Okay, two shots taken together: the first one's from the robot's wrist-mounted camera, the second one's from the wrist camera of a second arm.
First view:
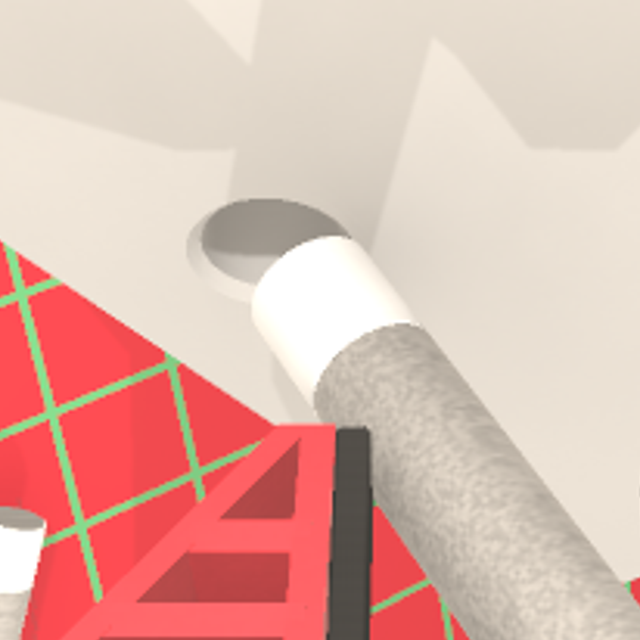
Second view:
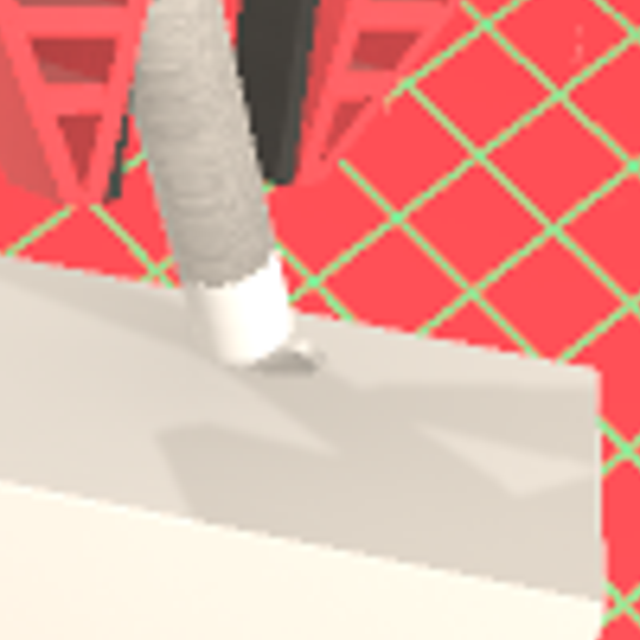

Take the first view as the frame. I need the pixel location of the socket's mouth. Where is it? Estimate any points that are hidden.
(271, 253)

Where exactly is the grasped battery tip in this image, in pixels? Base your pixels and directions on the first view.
(308, 285)

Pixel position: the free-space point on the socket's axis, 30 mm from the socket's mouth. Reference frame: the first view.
(244, 589)

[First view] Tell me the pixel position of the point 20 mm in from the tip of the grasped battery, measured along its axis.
(434, 457)

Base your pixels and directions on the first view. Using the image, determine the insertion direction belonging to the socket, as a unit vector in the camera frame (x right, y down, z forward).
[0.00, -0.75, 0.66]

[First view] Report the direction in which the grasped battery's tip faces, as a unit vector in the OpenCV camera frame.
[-0.50, -0.59, 0.64]

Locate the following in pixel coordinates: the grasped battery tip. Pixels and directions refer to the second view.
(244, 330)

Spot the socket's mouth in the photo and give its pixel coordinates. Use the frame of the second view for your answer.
(267, 352)

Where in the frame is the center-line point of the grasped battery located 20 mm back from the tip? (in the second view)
(207, 181)

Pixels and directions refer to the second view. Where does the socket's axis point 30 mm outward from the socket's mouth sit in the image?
(311, 69)

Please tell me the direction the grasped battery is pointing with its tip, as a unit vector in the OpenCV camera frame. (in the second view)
[0.18, 0.60, 0.78]

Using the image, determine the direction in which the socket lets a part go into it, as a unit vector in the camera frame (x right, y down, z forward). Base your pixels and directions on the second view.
[-0.14, 0.87, 0.47]

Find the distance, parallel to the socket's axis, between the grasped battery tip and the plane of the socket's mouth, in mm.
2.6 mm

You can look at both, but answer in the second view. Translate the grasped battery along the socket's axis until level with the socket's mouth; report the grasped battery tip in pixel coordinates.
(241, 353)

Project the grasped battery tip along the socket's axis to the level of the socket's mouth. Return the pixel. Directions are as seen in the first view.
(310, 260)

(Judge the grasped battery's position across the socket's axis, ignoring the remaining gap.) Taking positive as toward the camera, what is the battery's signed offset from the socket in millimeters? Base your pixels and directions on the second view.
+1.6 mm

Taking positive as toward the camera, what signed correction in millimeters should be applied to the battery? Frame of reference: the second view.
-1.6 mm

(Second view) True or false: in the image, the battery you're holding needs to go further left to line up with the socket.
False

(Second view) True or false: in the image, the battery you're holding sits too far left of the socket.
True

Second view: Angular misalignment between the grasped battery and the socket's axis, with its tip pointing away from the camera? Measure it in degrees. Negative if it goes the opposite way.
26

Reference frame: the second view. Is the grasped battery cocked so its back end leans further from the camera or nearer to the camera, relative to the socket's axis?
Nearer

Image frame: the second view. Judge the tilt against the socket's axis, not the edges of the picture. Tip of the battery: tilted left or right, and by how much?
Right by 17°

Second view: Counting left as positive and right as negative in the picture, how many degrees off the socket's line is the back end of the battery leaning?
17°

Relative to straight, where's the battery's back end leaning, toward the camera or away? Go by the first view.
It's leaning toward the camera.

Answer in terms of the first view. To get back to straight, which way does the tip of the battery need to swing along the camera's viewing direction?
Toward the camera

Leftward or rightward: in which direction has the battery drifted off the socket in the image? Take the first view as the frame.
Rightward
